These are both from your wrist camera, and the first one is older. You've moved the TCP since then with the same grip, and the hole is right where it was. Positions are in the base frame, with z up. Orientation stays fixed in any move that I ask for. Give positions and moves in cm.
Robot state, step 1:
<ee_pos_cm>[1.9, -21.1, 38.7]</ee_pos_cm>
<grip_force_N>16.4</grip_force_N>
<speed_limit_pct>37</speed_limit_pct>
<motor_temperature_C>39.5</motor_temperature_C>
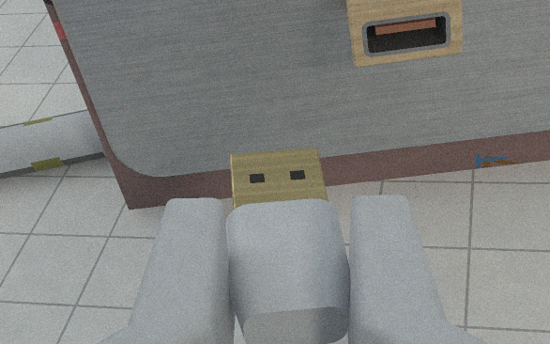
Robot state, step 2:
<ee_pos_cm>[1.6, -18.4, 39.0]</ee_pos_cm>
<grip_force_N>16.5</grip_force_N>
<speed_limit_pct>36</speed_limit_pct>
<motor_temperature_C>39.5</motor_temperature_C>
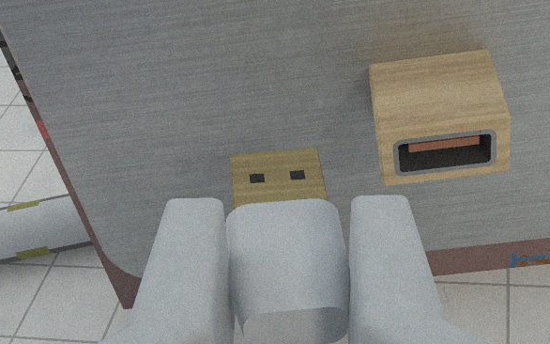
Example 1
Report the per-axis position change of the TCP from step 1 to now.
[-0.3, 2.7, 0.3]
